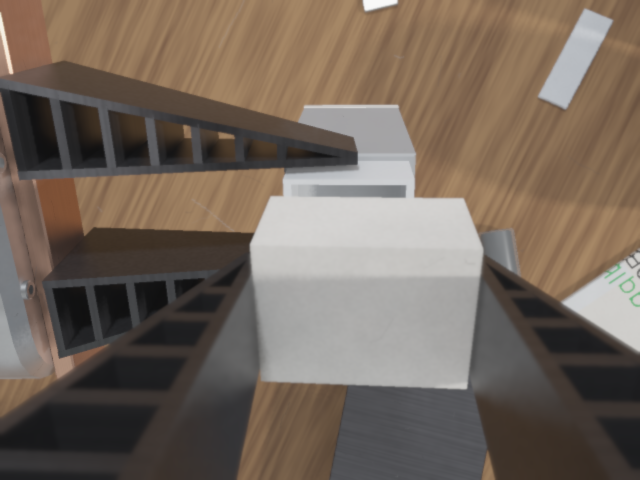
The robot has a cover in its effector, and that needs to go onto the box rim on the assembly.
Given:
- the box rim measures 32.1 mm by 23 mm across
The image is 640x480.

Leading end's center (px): [364, 260]
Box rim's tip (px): [348, 223]
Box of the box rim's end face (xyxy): [283, 179, 414, 265]
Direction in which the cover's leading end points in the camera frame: [0.08, -0.44, 0.90]
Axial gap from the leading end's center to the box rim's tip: 29 mm

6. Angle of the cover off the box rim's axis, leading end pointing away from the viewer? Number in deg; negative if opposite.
-3

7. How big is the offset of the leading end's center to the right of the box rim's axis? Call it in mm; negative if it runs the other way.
4

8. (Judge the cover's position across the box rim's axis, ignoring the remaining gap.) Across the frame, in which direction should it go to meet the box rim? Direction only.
left

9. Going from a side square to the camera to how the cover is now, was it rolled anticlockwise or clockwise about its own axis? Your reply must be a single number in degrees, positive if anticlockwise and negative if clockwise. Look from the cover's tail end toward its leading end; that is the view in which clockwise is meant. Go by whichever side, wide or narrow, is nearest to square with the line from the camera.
0

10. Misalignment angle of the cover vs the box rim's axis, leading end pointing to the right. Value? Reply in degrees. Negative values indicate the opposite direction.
1

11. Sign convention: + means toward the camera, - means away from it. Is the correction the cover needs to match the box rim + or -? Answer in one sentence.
The correction is -.

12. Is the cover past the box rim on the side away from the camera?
No
